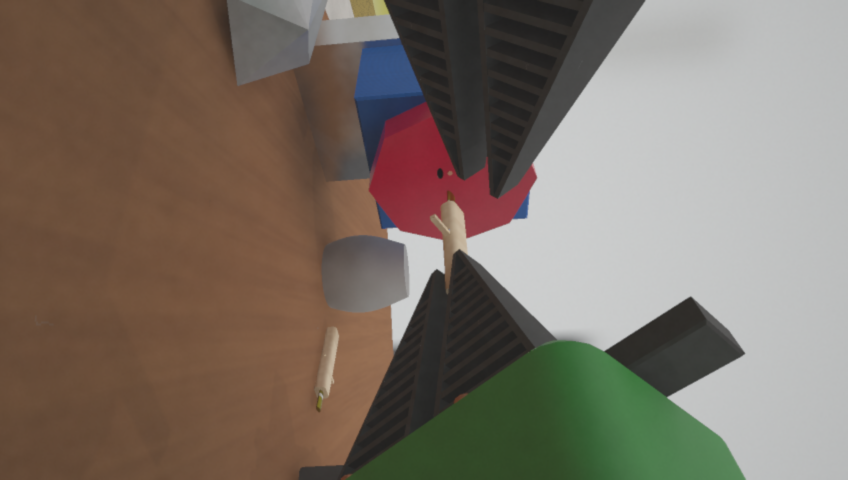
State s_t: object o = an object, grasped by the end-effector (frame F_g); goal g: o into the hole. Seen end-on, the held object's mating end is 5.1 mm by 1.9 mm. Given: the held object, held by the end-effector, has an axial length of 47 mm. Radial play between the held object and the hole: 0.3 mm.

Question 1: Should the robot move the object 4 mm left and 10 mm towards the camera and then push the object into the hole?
No. That move goes the wrong way. Roll the object 28 degrees clockwise, as seen from its rear end. Move the object 4 mm left and 10 mm away from the camera. Then slide it straight in.
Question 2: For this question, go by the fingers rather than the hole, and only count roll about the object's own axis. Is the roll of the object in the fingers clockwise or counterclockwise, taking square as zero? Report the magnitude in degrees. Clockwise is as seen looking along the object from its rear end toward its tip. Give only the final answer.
Clockwise, 16 degrees
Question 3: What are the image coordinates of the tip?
[450, 194]
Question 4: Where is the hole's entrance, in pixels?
[440, 173]
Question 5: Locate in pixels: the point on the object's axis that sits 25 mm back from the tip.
[454, 243]
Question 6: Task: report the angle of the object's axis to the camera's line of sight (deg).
40 degrees
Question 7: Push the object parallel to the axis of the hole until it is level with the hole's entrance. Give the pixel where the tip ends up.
[447, 153]
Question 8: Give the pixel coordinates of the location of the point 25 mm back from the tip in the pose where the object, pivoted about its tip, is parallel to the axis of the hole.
[454, 243]
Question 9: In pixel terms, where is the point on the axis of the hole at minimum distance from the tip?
[442, 215]
